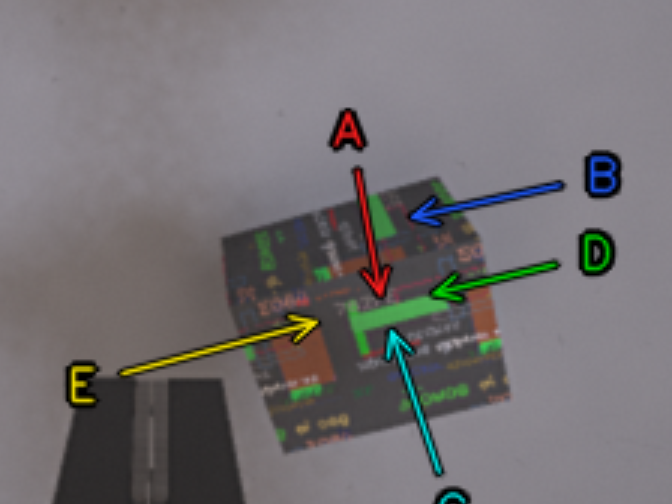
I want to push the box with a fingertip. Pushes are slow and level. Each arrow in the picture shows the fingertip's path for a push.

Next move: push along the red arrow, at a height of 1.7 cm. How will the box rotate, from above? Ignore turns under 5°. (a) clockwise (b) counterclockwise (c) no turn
a

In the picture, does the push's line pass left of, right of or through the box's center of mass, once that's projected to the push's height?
Right of it

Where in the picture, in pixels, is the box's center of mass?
(360, 315)

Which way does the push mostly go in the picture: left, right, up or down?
down

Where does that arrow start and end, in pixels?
From (357, 170) to (380, 293)
